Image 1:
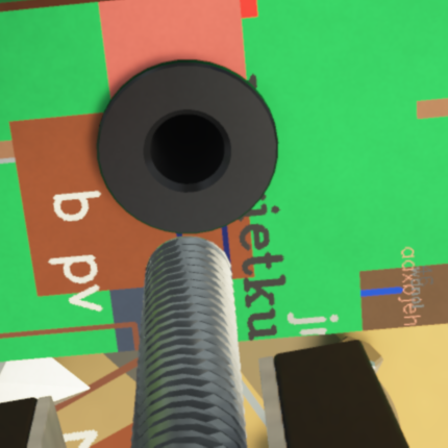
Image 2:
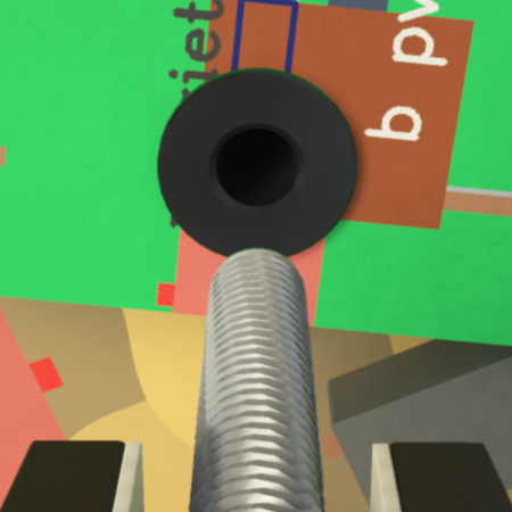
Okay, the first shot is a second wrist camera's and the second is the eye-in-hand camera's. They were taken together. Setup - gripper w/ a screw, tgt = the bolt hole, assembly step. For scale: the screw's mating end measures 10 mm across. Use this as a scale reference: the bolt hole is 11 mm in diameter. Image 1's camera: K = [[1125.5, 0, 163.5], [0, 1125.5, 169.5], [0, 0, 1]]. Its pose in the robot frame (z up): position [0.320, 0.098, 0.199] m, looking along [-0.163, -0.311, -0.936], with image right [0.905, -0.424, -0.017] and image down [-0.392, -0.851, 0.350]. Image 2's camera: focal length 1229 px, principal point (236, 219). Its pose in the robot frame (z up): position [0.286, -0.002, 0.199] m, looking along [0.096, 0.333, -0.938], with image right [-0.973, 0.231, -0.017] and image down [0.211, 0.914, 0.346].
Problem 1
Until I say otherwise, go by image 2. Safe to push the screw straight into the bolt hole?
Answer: Yes. It's lined up and straight, so guide it straight in.
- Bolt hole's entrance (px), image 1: (187, 151)
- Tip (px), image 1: (188, 273)
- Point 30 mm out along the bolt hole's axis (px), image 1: (188, 234)
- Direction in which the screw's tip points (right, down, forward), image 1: [0.02, -0.35, 0.94]
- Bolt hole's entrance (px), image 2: (257, 170)
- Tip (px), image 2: (257, 290)
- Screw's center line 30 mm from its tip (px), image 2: (257, 443)
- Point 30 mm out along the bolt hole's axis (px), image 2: (256, 253)
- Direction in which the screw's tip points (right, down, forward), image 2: [0.02, -0.35, 0.94]
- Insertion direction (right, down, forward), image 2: [0.02, -0.35, 0.94]
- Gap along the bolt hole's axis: 41 mm
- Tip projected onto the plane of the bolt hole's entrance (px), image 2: (257, 168)
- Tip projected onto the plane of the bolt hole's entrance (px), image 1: (187, 152)
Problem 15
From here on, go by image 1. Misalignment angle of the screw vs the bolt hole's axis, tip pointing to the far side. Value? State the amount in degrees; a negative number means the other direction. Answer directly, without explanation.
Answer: 0
